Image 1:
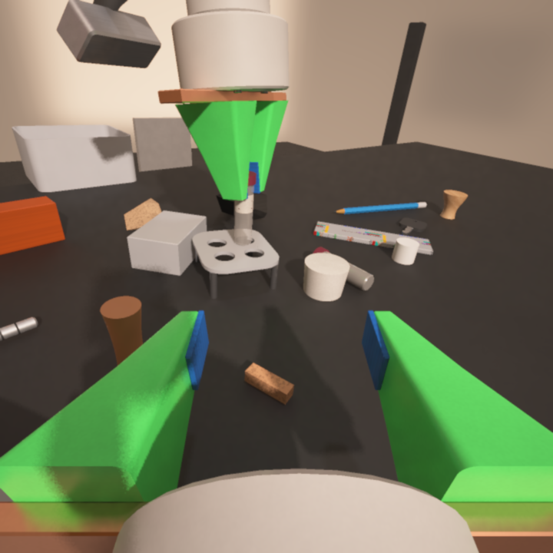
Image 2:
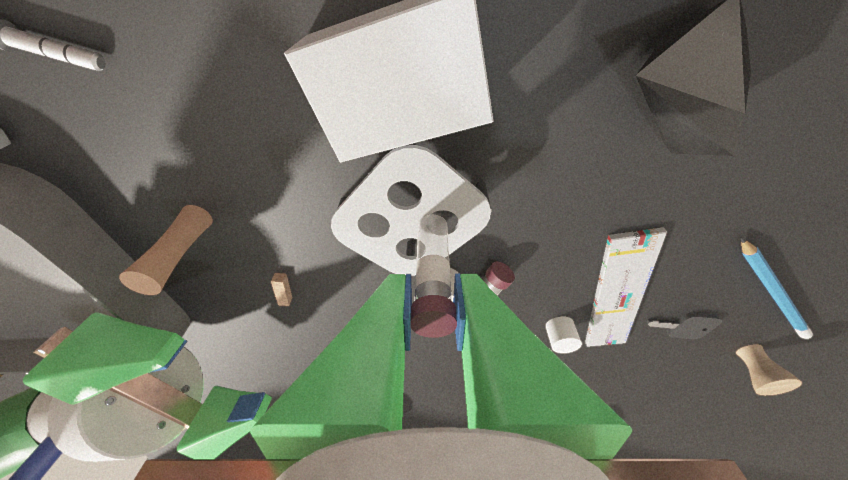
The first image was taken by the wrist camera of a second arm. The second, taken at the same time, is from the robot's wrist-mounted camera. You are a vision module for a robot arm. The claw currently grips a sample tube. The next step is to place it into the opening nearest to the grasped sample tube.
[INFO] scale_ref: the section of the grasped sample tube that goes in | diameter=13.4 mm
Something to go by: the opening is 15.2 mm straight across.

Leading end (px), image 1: (242, 242)
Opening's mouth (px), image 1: (244, 240)
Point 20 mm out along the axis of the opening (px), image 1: (245, 216)
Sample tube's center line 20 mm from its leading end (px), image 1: (243, 218)
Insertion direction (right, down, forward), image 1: [-0.08, 0.85, 0.51]
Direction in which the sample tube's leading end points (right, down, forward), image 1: [-0.08, 0.85, 0.51]
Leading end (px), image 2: (432, 224)
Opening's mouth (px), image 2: (442, 223)
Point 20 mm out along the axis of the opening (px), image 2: (443, 253)
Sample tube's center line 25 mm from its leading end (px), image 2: (432, 263)
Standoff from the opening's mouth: 0.01 cm
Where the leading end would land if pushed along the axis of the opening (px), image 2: (432, 224)
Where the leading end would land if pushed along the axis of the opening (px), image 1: (242, 242)

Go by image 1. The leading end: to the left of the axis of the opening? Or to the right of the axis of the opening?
Left

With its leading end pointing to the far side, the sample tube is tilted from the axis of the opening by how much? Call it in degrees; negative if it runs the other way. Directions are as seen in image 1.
0

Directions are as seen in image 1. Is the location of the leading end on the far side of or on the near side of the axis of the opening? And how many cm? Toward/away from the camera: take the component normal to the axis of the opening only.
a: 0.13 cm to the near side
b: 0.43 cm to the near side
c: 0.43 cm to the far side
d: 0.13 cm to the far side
b
